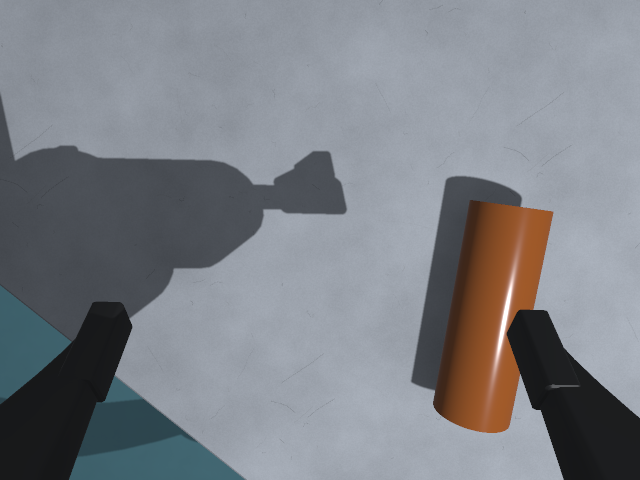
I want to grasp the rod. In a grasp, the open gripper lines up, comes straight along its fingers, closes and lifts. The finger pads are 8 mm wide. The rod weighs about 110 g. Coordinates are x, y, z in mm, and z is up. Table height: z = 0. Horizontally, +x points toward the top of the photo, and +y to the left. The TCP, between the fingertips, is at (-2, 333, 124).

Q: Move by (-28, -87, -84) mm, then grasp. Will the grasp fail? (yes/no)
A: yes

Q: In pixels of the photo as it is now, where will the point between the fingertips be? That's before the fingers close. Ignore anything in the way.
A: (507, 322)
